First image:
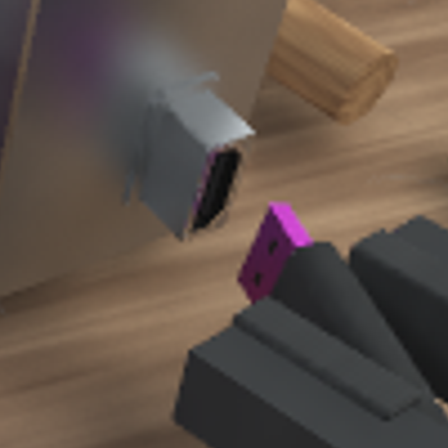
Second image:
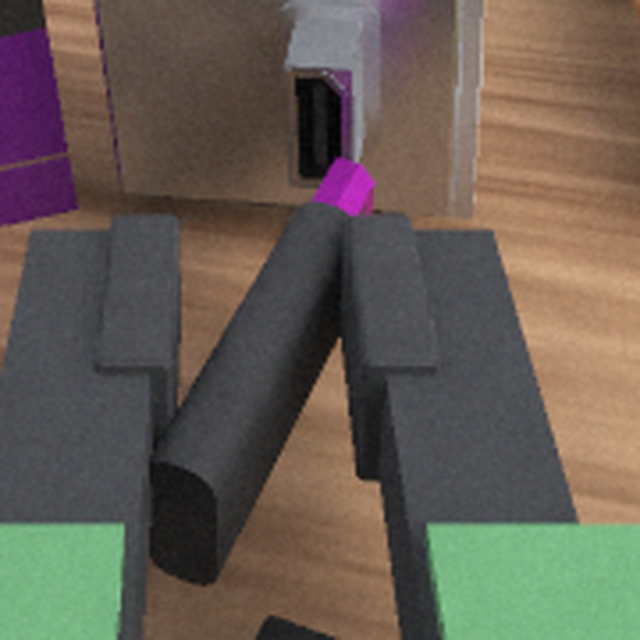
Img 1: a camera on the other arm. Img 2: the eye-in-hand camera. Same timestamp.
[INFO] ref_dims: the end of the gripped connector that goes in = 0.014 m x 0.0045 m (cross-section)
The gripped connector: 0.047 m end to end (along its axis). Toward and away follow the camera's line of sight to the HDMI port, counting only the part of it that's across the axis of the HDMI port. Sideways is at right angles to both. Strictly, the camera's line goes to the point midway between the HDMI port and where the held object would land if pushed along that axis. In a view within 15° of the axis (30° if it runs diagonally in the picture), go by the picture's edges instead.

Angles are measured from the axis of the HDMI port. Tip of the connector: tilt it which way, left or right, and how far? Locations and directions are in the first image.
9° to the left

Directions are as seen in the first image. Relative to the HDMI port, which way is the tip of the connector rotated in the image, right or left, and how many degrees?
Right, 9 degrees

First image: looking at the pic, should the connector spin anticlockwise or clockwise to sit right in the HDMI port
anticlockwise

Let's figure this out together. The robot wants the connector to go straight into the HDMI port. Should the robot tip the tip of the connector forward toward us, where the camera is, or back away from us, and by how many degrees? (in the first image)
Forward toward us, 8 degrees.

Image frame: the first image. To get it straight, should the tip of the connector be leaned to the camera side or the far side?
Lean it 8° to the camera side.

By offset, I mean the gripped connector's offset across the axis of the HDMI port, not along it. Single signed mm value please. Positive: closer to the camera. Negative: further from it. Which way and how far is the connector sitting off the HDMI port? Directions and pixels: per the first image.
-7.2

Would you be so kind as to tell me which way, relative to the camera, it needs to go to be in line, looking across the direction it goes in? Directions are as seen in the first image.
Toward the camera

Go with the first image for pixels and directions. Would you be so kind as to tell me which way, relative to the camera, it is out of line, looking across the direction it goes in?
Away from the camera
